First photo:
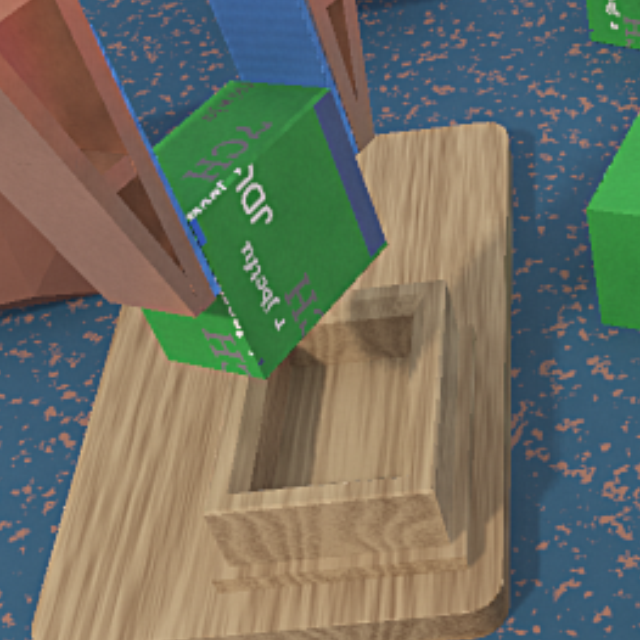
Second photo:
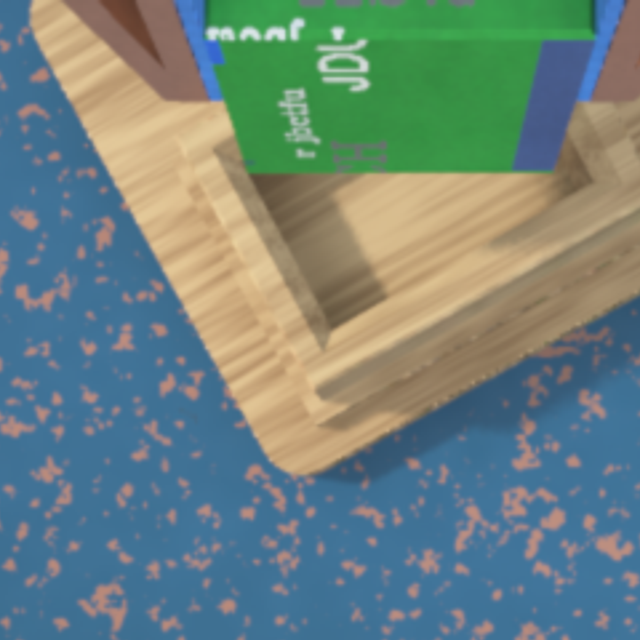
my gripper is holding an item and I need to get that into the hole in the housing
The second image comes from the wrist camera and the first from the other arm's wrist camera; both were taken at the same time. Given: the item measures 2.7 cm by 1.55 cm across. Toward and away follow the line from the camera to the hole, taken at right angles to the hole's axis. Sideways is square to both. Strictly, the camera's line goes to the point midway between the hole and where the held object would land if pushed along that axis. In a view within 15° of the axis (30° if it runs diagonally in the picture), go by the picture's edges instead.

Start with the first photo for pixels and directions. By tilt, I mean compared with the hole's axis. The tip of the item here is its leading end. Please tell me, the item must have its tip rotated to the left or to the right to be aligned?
To the left.

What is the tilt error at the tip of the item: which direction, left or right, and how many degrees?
Right, 4°

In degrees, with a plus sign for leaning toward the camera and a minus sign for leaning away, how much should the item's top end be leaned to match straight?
+6°

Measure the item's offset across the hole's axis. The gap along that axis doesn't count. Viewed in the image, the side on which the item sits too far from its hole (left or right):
Left

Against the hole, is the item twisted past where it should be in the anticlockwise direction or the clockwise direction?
clockwise

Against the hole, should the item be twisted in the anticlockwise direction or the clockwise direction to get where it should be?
anticlockwise
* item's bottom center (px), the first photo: [281, 304]
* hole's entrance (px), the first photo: [331, 387]
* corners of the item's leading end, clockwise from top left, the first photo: [295, 237], [384, 249], [265, 379], [174, 361]
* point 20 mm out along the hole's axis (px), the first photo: [290, 269]
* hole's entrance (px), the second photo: [416, 165]
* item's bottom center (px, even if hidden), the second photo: [399, 88]
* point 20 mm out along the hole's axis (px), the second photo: [414, 91]
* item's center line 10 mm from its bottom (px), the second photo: [399, 25]
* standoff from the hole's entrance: 15.0 mm
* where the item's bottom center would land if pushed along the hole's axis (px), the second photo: [403, 144]
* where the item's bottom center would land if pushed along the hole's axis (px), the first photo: [313, 390]

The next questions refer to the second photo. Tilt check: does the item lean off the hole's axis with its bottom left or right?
left
